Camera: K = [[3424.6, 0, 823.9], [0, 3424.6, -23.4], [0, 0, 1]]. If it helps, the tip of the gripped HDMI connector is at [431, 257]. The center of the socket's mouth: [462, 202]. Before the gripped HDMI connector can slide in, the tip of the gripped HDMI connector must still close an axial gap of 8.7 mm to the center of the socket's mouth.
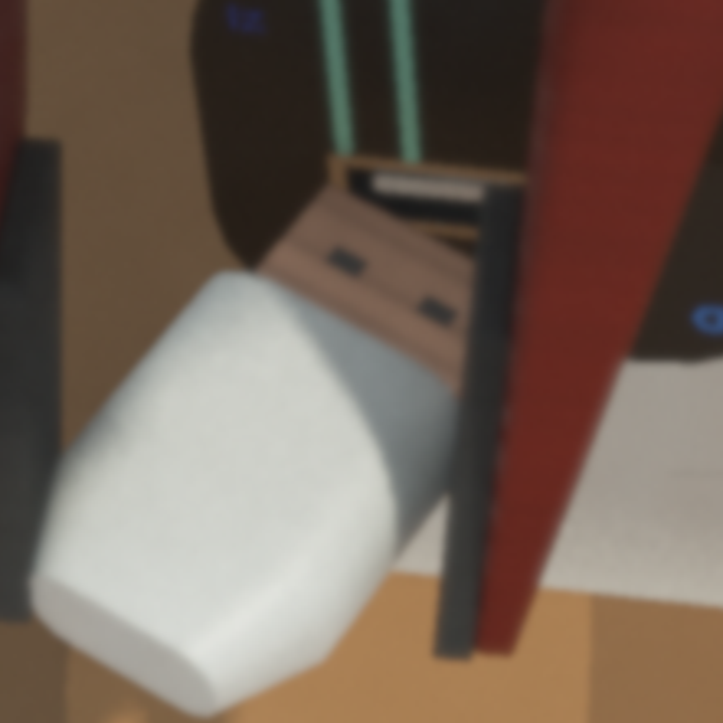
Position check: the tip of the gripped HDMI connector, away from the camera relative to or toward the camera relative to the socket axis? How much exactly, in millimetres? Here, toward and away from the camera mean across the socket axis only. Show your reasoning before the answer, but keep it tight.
Tip at [431, 257], socket at [462, 202]
Gap along the axis ≈ 8.7 mm
Pushed straight in, it lands at [457, 144]
Its miss has a component of 55.0 px toward the camera
Scale that way ≈ 10.27 px/mm
Offset = 55.0 / 10.27 = 5.4 mm
Answer: Toward, 5.4 mm

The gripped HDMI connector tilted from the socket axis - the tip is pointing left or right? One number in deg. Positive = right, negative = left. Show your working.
Tip at [431, 257]
30 mm back along its center line: [122, 645]
If it were straight, that would be at [329, 703]
The difference has a component of 216.5 px left
At about 19.03 px/mm, that's 216.5 / 19.03 = 11.4 mm
Its rear end leans asin(11.4 / 30) = 22° that way, so its tip points right
Answer: +22

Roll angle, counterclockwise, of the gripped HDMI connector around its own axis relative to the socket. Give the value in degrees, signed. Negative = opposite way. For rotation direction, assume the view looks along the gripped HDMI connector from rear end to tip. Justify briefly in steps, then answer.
Across its tip, its midline runs from [331, 202] to [532, 313]
Matched to the socket, that would run from [331, 210] to [533, 306]
So it's rolled about 6° clockwise
Answer: -6

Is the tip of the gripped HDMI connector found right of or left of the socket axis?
Left
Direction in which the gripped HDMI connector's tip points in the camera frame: [0.48, -0.64, 0.60]
